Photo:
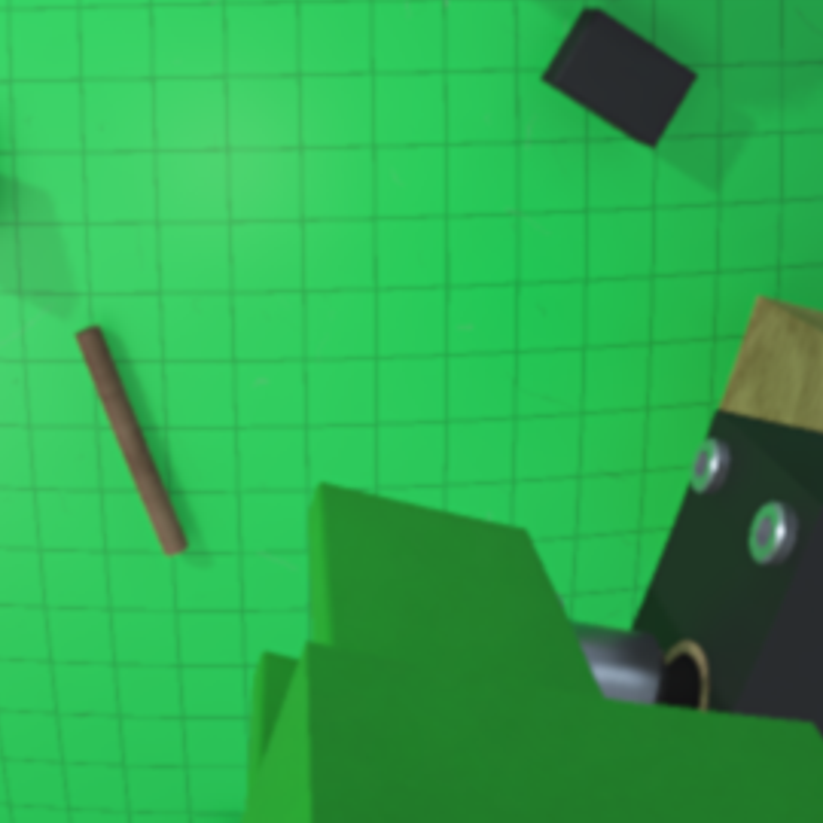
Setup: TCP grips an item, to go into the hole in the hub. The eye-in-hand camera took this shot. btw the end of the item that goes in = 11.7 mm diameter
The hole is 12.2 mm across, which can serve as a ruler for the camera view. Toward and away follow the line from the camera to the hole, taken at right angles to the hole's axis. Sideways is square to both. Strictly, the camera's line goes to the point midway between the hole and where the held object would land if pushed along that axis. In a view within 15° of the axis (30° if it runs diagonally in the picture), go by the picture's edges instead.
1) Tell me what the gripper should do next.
Shift the item 1.9 mm down in the image and 2.9 mm towards the camera. Then guide it straight in.
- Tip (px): (650, 684)
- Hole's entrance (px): (675, 705)
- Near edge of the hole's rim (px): (700, 709)
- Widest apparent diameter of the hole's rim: 108 px
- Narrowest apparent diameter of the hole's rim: 48 px
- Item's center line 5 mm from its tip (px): (609, 678)
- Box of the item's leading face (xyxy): [633, 650, 667, 719]
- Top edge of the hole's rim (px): (685, 652)
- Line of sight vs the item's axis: 65°
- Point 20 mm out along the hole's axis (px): (506, 679)
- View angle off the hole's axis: 64°
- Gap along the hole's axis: 2.2 mm
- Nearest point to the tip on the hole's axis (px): (657, 703)
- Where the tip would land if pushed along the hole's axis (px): (667, 687)
